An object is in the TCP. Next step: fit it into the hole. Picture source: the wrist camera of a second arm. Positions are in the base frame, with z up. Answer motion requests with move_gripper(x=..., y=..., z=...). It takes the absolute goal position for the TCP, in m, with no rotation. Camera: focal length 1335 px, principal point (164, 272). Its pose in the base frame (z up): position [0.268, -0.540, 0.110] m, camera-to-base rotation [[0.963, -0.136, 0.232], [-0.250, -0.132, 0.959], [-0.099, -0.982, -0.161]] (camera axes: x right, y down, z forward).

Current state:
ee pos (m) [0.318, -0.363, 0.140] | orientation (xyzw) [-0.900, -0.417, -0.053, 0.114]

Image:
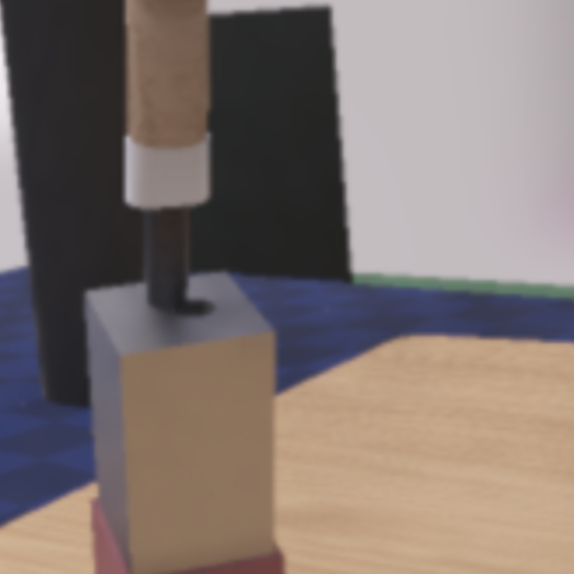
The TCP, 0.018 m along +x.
move_gripper(x=0.336, y=-0.363, z=0.140)
